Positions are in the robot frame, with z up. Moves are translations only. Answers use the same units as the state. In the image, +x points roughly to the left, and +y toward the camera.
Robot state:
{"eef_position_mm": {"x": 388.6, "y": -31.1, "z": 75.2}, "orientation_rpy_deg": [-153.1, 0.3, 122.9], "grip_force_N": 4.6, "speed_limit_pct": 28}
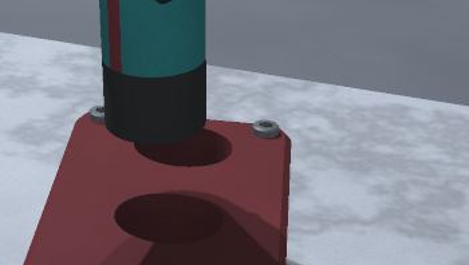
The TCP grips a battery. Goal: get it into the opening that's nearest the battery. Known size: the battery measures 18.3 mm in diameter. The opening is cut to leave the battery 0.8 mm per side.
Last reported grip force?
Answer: 4.6 N

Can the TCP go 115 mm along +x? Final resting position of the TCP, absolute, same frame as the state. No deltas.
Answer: {"x": 503.6, "y": -31.1, "z": 75.2}

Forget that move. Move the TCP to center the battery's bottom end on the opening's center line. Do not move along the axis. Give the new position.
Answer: {"x": 384.6, "y": -22.6, "z": 75.2}
